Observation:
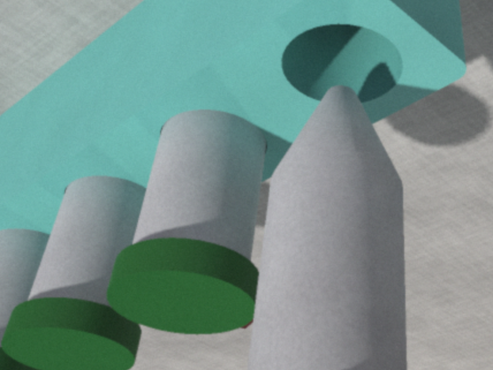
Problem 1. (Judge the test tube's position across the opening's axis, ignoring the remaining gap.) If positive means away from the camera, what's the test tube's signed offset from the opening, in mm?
+4 mm
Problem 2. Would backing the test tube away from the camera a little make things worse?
Yes
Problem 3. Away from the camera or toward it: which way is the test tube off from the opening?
away
